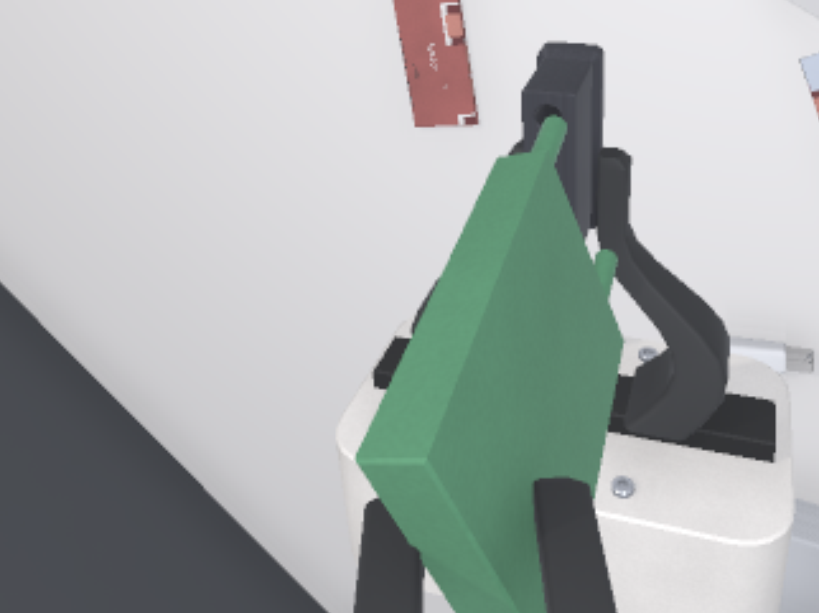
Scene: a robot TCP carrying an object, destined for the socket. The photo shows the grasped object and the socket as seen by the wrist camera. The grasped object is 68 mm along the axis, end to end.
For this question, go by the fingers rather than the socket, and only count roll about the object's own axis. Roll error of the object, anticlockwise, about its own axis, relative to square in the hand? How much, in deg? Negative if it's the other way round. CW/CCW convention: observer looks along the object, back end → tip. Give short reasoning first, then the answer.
Across its tip, its midline runs from (572, 194) to (593, 191)
Square in the fingers, that would run from (571, 191) to (593, 194)
So it's rolled about 20° anticlockwise
=> 20

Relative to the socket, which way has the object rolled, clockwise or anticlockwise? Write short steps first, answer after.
Across its tip, its midline runs from (572, 194) to (593, 191)
Matched to the socket, that would run from (571, 191) to (593, 194)
So it's rolled about 17° anticlockwise
=> anticlockwise

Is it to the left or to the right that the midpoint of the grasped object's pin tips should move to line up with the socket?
left

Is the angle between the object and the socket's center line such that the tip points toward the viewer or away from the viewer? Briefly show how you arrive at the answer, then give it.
If it were straight, the object would be seen about 33° from end-on
It's seen about 39° from end-on
Its back end leans 39 - 33 = 6° away from the viewer, so its tip points toward the viewer
=> toward

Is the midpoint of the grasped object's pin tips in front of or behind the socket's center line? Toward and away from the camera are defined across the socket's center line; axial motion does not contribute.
in front

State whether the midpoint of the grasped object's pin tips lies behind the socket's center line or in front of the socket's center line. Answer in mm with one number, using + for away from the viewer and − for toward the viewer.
-8.6

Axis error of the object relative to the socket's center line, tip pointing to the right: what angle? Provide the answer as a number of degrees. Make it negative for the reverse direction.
-3
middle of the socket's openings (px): (549, 185)
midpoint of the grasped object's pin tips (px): (582, 193)
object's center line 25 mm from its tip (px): (551, 294)
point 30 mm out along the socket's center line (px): (505, 278)
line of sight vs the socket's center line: 33 deg
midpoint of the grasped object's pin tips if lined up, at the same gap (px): (534, 215)
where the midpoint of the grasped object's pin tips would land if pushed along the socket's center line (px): (594, 163)
